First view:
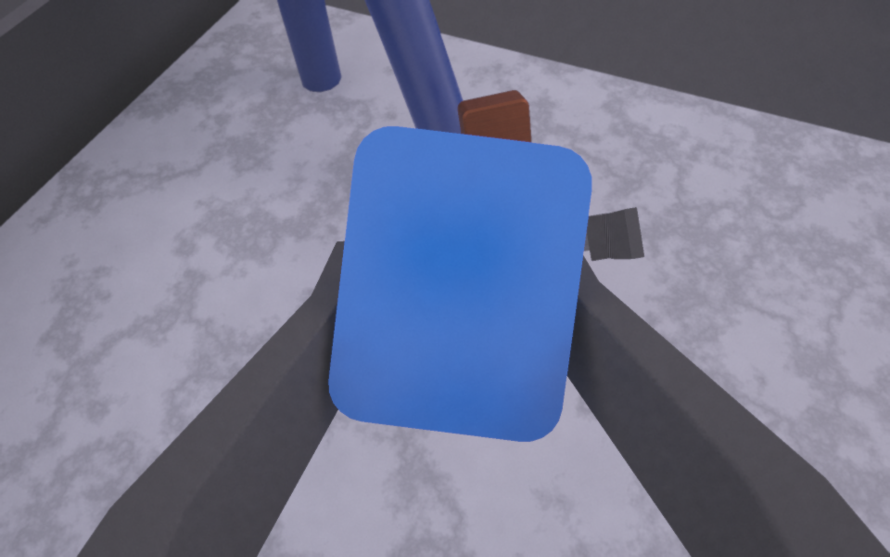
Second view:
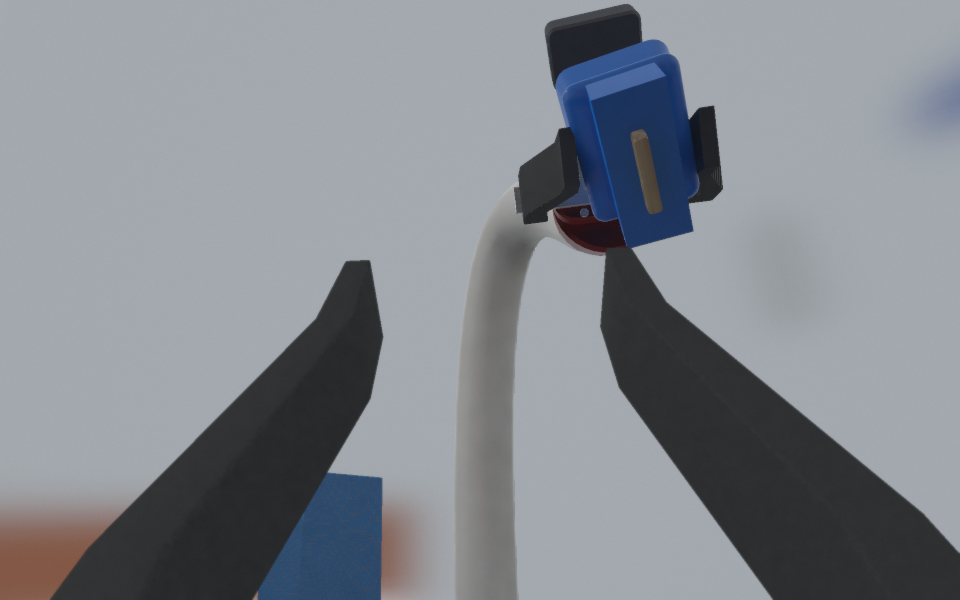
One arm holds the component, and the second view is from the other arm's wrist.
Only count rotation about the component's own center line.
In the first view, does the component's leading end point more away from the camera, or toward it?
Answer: away
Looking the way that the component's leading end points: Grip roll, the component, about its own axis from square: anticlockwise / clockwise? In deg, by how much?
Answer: 10 degrees clockwise
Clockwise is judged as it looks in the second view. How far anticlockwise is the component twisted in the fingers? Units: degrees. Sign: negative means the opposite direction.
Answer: 10
